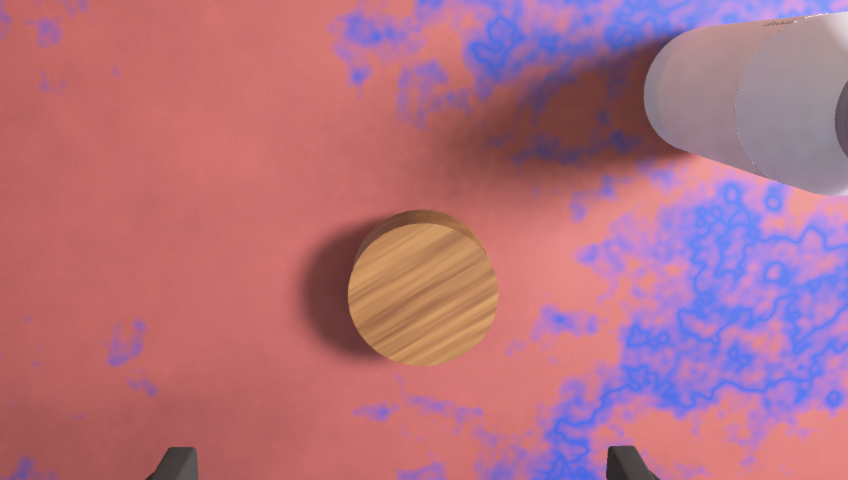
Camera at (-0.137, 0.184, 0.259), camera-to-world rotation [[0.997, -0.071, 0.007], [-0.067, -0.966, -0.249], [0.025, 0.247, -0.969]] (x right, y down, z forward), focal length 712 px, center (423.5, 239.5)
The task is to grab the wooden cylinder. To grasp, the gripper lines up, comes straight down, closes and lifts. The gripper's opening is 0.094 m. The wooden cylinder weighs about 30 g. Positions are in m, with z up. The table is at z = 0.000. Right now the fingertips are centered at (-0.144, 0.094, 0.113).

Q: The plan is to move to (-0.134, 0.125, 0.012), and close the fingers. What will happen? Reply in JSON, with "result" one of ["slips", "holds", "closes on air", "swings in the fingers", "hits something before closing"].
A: {"result": "slips"}

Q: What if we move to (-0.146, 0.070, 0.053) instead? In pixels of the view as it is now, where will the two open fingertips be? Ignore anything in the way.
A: (255, 427) and (549, 426)

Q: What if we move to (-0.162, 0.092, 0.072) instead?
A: (177, 391) and (505, 391)

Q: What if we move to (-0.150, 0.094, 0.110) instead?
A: (173, 459) and (576, 457)
